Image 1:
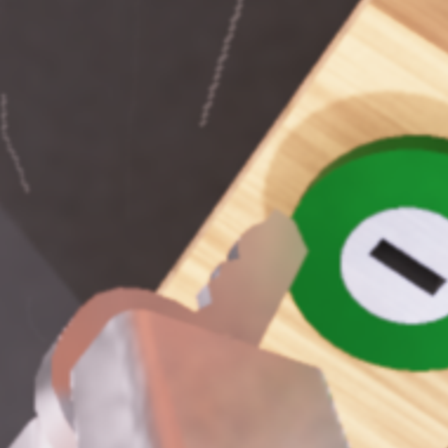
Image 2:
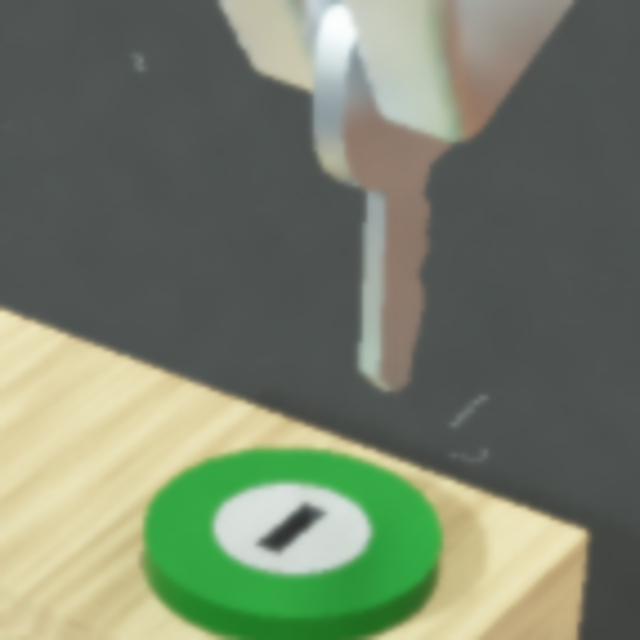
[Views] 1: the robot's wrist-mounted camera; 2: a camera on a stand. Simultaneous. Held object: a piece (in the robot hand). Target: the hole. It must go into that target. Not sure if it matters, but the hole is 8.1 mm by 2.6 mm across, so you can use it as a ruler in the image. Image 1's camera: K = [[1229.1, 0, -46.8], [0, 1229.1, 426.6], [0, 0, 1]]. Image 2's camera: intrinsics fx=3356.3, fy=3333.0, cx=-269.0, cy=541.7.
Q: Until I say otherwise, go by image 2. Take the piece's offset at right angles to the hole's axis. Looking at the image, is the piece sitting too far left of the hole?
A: No

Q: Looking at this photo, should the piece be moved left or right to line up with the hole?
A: It should be moved left.

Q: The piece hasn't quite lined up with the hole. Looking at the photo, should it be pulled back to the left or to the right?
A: It should be pulled back to the left.

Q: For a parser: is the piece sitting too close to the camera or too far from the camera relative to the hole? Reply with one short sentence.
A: It is too far from the camera.

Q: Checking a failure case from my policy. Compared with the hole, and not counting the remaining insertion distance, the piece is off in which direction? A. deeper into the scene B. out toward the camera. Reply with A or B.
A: A
